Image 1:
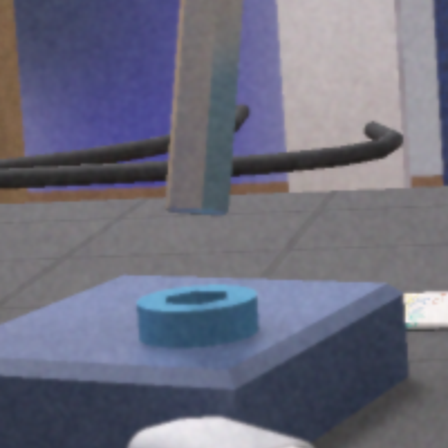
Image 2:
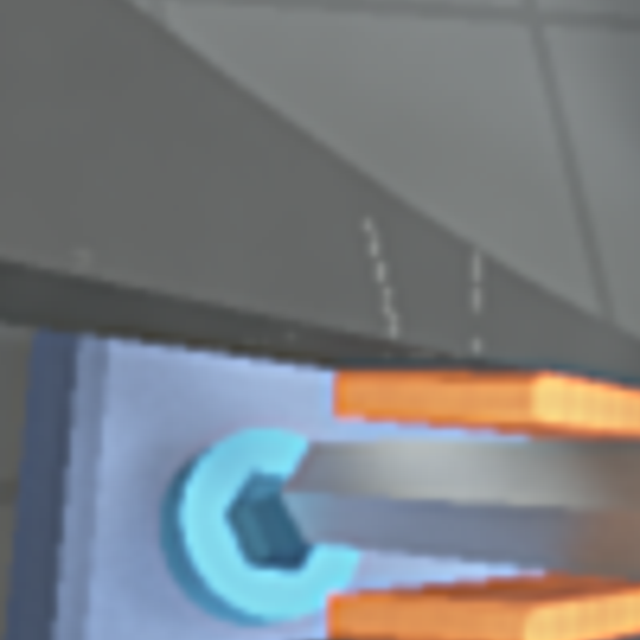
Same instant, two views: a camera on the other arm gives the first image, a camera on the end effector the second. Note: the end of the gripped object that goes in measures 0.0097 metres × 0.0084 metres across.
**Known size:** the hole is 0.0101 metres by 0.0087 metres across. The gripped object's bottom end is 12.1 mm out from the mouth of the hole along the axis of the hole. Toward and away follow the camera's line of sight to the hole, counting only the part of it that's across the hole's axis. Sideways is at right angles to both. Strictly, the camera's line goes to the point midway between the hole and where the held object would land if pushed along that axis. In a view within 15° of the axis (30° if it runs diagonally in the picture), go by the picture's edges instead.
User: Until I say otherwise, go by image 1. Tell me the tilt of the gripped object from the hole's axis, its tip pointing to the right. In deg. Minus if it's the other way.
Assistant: -8
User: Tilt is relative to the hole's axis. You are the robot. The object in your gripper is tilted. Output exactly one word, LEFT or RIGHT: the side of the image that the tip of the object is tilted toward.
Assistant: LEFT
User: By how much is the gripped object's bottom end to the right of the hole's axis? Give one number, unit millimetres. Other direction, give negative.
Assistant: 1
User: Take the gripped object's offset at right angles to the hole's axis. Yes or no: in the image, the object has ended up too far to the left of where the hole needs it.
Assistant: No
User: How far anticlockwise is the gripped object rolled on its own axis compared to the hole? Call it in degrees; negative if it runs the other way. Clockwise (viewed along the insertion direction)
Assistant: 7
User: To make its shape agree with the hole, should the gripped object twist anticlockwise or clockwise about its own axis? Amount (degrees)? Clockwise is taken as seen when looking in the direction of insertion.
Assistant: 7° clockwise
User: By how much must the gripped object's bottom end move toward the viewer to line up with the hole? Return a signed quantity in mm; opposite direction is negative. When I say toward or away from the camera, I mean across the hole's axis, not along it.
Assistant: 0
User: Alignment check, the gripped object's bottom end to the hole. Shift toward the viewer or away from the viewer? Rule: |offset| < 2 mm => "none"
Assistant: none
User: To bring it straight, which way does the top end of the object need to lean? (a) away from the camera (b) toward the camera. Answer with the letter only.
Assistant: b
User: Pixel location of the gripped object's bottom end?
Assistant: [196, 214]
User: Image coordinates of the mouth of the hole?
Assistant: [196, 297]
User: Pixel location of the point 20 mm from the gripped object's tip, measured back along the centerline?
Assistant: [206, 74]
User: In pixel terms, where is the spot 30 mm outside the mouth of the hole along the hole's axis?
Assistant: [182, 89]
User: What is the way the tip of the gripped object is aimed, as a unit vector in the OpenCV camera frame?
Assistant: [-0.06, 0.99, -0.12]
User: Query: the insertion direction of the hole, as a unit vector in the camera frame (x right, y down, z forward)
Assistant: [0.06, 0.99, 0.09]
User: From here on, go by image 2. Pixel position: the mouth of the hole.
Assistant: [276, 522]
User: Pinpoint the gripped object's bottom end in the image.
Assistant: [332, 492]
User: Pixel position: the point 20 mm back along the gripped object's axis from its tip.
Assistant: [451, 498]
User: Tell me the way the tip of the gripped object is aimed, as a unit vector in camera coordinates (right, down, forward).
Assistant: [-0.60, -0.02, 0.80]
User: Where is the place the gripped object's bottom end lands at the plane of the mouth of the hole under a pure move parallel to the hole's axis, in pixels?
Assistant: [267, 520]
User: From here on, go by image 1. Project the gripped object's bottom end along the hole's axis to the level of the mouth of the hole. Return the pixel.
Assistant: [202, 297]
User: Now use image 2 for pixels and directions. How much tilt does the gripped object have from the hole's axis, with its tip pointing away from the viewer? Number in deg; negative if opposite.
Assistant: 8
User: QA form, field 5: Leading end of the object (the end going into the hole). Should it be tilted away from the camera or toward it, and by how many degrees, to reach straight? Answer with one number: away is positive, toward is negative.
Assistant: -8°
